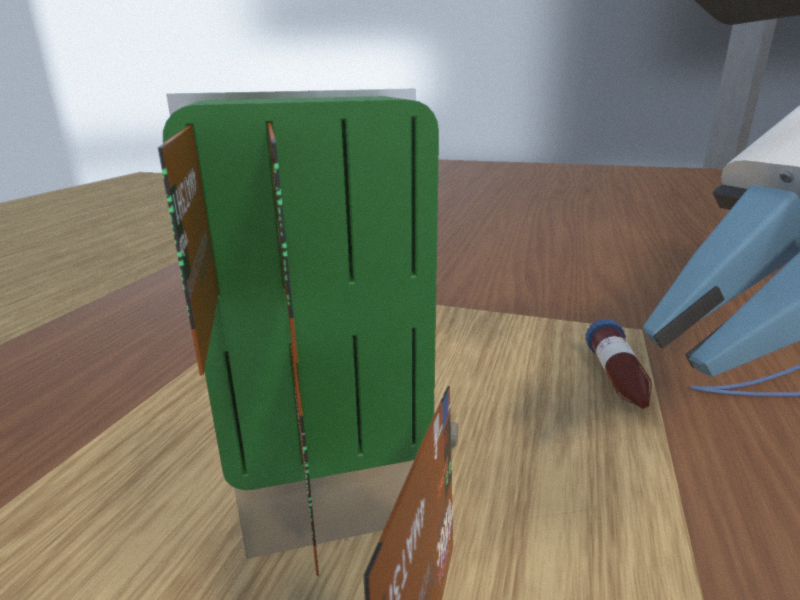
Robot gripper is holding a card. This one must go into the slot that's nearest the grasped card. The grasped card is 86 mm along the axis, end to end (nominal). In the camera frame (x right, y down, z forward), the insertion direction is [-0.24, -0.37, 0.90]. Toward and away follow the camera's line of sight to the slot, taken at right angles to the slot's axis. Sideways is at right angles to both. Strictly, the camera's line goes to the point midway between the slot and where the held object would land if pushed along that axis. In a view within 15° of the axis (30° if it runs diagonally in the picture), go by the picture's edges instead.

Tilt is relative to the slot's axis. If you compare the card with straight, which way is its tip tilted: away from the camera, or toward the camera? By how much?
Away from the camera, 24 degrees

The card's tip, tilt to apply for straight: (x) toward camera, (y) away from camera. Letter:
x

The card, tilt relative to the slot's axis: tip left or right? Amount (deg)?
Right, 20°

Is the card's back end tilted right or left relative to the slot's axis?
Left

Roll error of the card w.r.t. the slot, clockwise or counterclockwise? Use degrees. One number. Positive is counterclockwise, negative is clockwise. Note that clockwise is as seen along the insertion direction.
1

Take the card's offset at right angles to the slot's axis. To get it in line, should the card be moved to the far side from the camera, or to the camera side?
To the far side from the camera, 1.5 mm.
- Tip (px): x=450, y=468
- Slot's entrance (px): x=414, y=390
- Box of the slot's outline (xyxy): [412, 331, 415, 443]
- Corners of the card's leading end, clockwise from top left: x=447, y=390, x=450, y=390, x=453, y=543, x=450, y=542
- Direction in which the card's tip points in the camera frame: [0.24, -0.15, 0.96]
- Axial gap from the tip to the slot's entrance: 46.8 mm
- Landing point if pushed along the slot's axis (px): x=410, y=388
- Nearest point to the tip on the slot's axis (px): x=454, y=470
